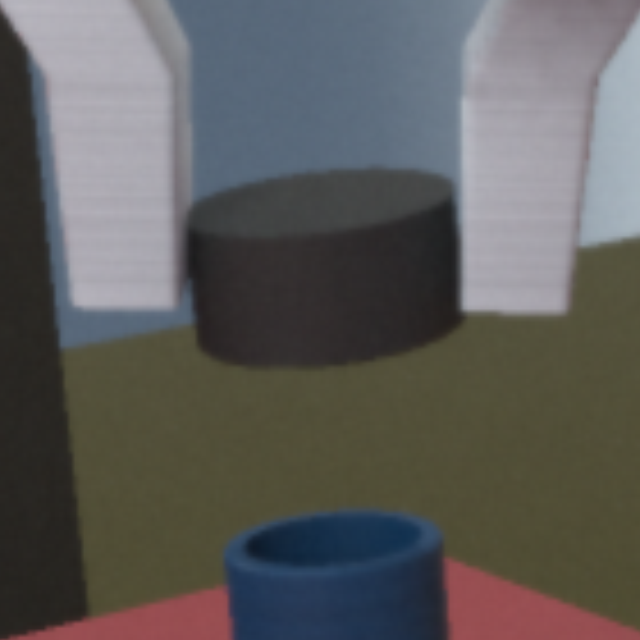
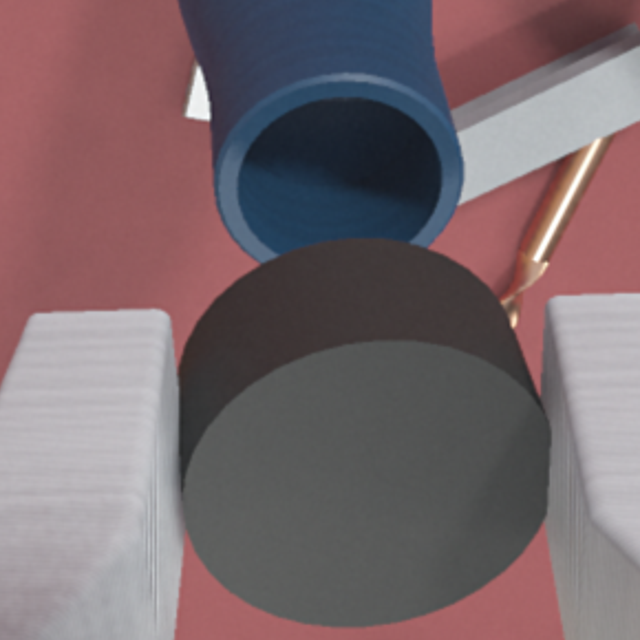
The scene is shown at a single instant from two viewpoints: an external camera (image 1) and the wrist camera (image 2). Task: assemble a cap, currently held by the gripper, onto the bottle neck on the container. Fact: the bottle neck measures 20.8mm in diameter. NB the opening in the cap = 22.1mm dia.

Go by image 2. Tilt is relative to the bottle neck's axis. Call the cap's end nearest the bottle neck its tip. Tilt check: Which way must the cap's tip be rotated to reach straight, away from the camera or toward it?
The tip must be rotated 3° toward the camera.

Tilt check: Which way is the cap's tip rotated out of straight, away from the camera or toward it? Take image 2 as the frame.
The tip is rotated 3° away from the camera.

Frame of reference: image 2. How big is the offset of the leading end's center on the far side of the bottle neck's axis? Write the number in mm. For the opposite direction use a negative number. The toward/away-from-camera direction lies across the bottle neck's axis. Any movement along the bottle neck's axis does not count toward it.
+4

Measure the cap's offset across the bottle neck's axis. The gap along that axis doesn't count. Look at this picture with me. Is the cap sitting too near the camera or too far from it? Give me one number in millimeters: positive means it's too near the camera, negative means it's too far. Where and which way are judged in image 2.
-4 mm

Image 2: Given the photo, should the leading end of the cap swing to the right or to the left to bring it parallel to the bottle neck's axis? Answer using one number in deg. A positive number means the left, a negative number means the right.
-2

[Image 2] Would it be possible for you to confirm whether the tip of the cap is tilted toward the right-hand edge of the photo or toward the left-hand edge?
It is tilted toward the left-hand edge.
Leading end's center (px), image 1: (332, 329)
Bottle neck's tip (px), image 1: (332, 539)
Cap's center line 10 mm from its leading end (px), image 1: (320, 226)
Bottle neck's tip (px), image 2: (340, 186)
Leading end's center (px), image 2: (349, 381)
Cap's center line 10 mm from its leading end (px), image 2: (367, 470)
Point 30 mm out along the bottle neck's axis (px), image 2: (384, 436)
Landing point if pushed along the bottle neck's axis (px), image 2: (325, 230)
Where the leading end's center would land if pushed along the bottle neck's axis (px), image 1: (348, 525)

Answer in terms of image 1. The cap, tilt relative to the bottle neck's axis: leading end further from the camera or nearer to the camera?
Further

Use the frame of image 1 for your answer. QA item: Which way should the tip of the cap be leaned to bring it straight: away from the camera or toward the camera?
The tip should be leaned 3° toward the camera.
